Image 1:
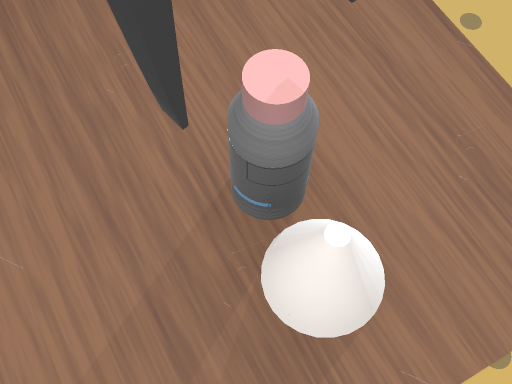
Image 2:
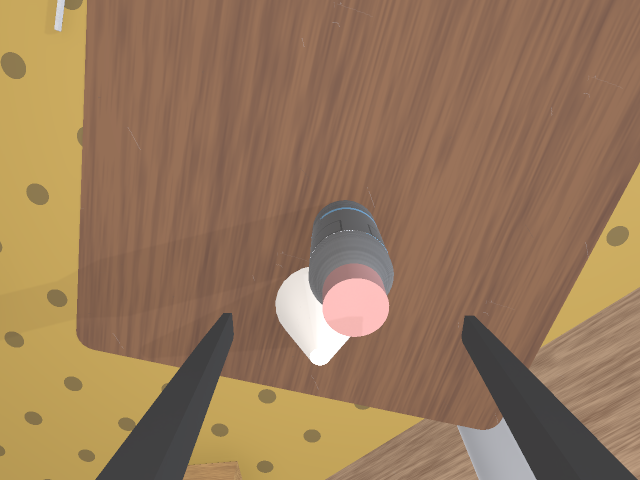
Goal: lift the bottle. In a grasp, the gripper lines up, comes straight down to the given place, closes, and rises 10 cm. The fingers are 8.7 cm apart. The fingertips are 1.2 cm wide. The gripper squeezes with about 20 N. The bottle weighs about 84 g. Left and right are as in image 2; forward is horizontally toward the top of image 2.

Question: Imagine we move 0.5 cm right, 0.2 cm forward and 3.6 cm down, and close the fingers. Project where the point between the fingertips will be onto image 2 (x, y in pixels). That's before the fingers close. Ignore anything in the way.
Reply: [354, 277]

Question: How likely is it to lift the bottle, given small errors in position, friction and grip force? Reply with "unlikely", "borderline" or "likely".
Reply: likely

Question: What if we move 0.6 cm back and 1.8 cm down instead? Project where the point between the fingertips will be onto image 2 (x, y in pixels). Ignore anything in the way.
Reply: [344, 314]

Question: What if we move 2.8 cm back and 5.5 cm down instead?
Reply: [340, 313]

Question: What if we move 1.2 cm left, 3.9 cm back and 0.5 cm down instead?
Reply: [317, 396]

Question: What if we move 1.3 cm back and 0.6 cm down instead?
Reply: [345, 344]

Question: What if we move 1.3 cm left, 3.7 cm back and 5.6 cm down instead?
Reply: [316, 326]

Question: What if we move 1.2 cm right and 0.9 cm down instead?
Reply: [376, 312]

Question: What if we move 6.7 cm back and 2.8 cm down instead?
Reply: [341, 407]

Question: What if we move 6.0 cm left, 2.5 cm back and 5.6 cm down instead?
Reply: [229, 306]
